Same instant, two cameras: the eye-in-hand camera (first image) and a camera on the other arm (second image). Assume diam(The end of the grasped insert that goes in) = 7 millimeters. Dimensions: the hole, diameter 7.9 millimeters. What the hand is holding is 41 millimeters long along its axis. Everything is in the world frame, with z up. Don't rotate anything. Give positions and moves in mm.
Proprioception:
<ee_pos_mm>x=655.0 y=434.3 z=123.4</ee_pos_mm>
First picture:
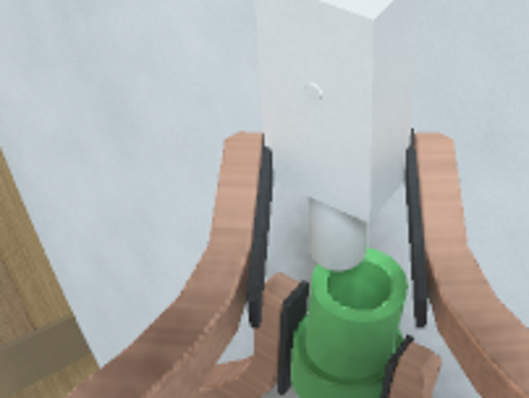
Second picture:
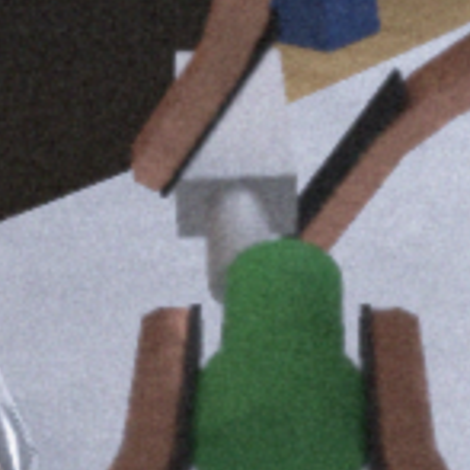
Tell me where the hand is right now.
x=655.0 y=434.3 z=123.4
